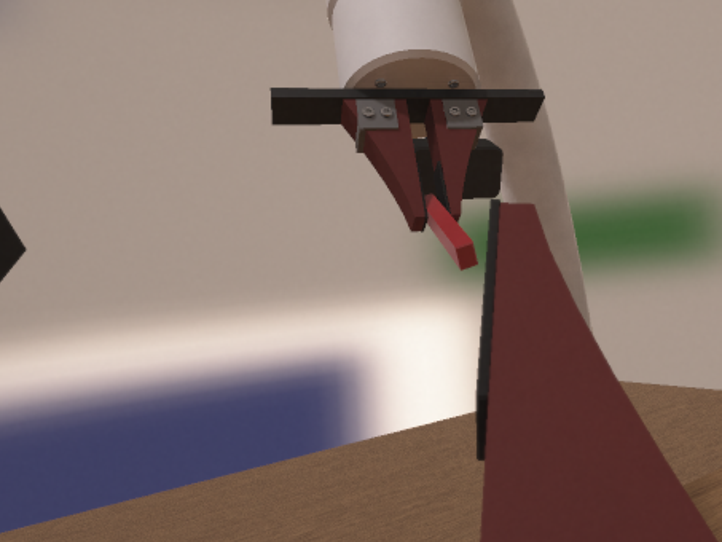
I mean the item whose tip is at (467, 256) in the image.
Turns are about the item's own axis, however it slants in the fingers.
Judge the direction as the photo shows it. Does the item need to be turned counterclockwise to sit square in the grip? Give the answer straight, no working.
no
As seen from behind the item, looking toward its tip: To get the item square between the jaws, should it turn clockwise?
no
